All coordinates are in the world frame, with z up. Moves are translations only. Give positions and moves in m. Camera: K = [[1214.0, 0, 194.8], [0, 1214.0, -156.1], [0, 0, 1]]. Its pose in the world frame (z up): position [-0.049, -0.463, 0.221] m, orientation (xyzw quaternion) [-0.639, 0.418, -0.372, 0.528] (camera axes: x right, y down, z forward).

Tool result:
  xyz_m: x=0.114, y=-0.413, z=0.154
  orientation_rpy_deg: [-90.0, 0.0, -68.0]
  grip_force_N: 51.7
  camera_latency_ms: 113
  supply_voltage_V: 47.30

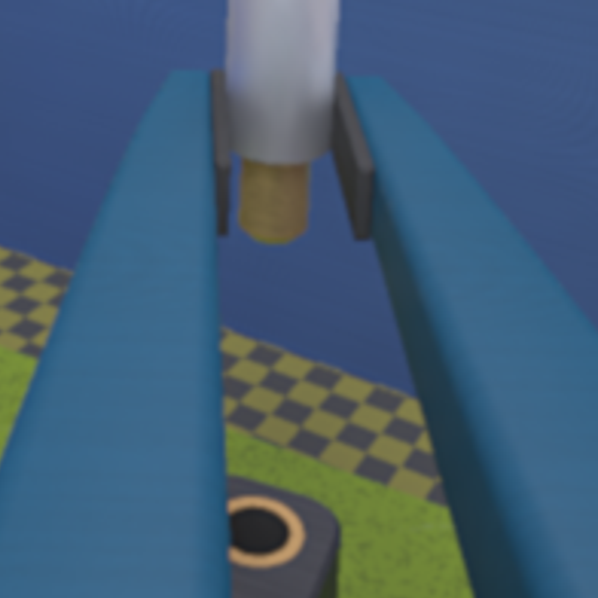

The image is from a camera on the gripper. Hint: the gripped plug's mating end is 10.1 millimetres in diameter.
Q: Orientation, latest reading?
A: [-90.0, 0.0, -68.0]
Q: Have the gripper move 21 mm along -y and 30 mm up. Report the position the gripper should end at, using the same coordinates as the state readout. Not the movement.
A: x=0.114, y=-0.434, z=0.184
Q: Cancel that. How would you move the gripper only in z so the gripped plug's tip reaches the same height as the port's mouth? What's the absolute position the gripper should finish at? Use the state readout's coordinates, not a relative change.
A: x=0.114, y=-0.413, z=0.110
